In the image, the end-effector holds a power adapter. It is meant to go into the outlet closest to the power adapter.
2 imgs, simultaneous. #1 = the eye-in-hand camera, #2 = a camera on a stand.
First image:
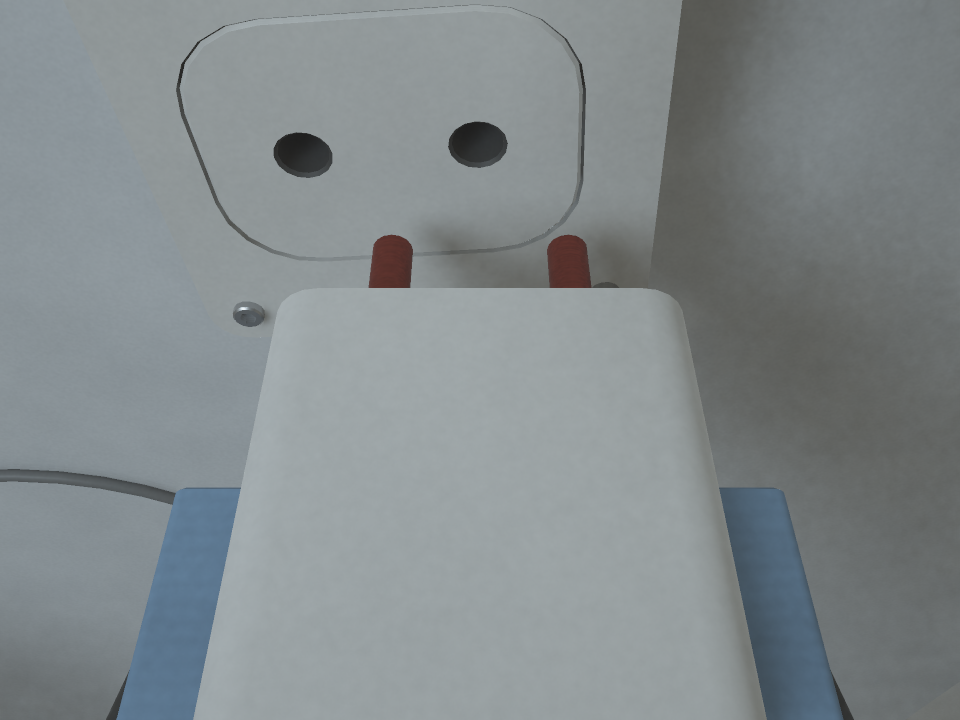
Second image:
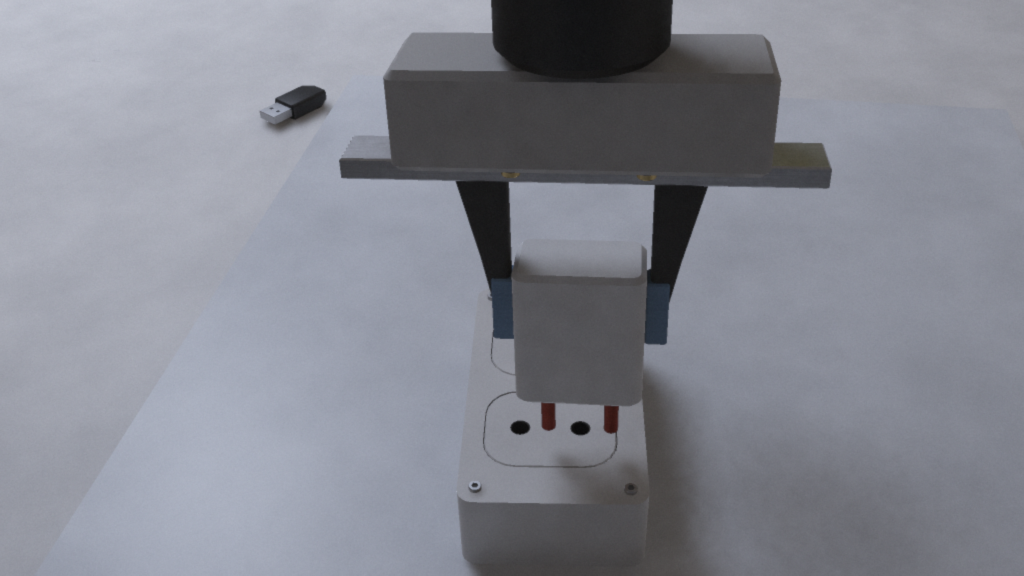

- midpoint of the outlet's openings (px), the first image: (390, 150)
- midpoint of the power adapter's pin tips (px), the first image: (480, 247)
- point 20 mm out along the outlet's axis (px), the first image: (381, 290)
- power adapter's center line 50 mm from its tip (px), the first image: (480, 692)
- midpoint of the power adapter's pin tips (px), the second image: (579, 428)
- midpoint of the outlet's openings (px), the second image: (550, 427)
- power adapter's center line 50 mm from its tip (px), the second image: (580, 289)
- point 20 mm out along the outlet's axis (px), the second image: (550, 381)
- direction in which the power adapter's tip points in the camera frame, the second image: [0.03, 0.85, 0.53]
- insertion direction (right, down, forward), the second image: [0.03, 0.79, 0.61]
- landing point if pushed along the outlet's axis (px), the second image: (579, 446)
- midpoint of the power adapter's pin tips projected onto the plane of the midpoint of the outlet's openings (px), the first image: (478, 198)
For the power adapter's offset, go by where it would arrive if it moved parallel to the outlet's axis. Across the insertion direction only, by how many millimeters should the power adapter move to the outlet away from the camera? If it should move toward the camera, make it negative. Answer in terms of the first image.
-6.7 mm
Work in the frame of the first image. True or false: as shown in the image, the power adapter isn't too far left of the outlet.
True
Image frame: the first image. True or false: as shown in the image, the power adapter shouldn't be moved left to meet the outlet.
False
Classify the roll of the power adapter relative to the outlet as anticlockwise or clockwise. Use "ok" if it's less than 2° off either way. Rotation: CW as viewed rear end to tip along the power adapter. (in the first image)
clockwise
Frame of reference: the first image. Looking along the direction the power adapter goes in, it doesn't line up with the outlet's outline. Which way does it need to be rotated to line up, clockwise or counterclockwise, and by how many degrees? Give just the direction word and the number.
counterclockwise 4
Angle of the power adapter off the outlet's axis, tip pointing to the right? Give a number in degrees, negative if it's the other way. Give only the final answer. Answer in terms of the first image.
1
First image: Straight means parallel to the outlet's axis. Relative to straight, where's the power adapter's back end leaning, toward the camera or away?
It's leaning toward the camera.
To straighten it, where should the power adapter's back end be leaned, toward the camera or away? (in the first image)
It should be leaned away from the camera.
